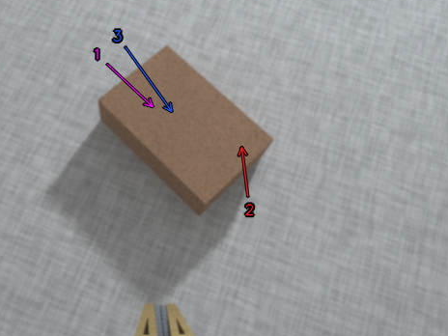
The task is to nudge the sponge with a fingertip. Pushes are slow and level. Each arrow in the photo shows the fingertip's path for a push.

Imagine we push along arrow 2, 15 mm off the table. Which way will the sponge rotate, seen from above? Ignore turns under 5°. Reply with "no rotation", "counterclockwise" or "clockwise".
counterclockwise
